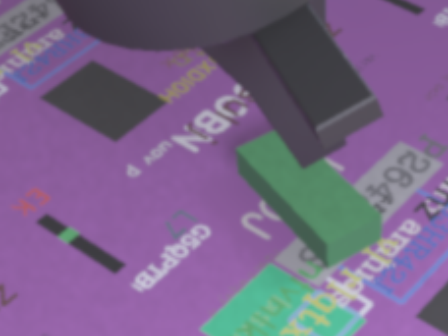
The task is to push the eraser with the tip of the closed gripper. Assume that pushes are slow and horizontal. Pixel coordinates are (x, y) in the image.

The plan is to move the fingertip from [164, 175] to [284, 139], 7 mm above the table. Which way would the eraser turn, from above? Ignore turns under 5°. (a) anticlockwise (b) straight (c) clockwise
c
